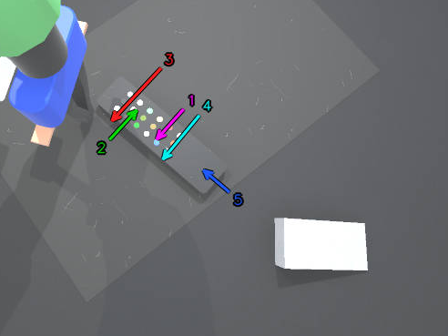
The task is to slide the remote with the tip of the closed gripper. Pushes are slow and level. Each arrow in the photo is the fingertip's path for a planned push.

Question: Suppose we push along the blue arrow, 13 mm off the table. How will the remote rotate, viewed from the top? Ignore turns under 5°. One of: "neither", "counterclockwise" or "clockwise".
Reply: neither
